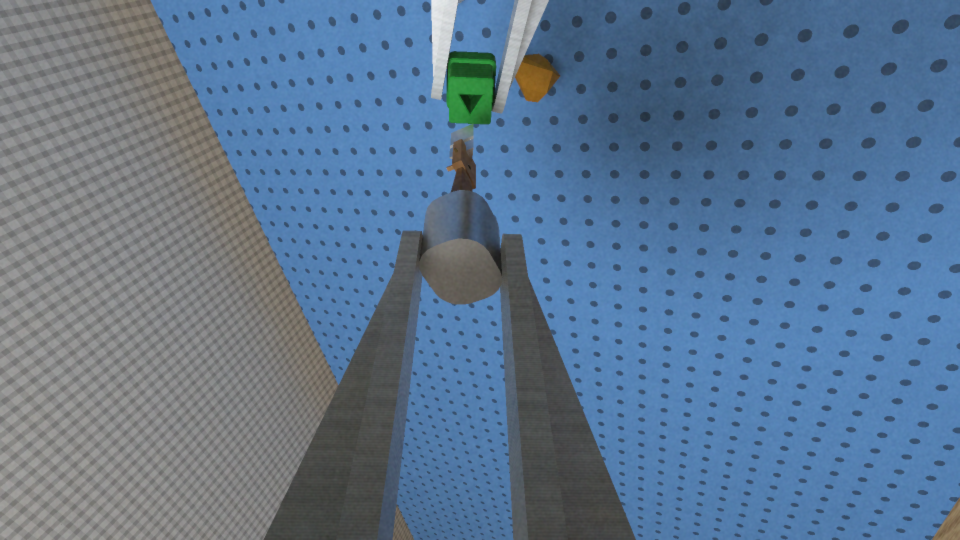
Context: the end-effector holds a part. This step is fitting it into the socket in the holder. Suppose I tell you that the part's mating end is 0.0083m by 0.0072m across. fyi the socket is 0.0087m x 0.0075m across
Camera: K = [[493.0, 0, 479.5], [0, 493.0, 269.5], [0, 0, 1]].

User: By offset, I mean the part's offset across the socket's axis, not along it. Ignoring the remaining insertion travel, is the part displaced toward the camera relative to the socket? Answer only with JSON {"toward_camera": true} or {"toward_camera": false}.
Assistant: {"toward_camera": false}
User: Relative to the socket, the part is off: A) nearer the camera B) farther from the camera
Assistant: B
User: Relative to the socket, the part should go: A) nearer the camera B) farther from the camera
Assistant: A
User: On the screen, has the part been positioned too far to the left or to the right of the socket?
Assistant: It has been positioned too far to the left.
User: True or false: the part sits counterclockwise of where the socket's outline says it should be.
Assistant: True.
